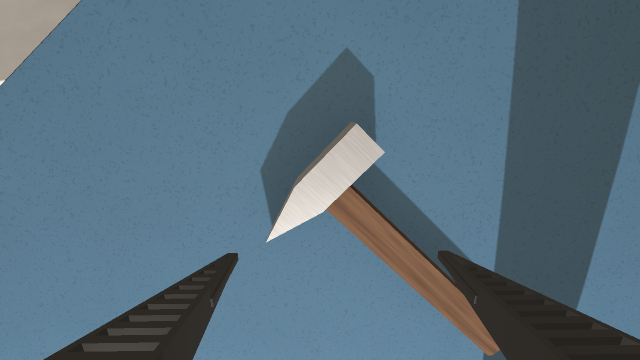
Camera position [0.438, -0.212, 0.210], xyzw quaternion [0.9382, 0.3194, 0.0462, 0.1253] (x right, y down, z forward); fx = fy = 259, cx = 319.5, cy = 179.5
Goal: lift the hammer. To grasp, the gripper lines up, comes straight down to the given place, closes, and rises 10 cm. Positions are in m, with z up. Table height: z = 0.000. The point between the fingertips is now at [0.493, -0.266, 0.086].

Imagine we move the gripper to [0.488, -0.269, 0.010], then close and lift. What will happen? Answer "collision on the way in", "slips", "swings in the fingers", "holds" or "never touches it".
slips

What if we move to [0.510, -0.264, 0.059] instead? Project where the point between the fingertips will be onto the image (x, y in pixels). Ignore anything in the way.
[357, 245]

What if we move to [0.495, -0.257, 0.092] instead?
[353, 252]

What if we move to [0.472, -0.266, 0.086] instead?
[306, 233]

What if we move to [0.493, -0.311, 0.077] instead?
[290, 299]

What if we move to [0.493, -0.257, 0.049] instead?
[341, 216]

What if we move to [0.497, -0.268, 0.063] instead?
[339, 241]

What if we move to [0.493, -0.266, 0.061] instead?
[334, 234]
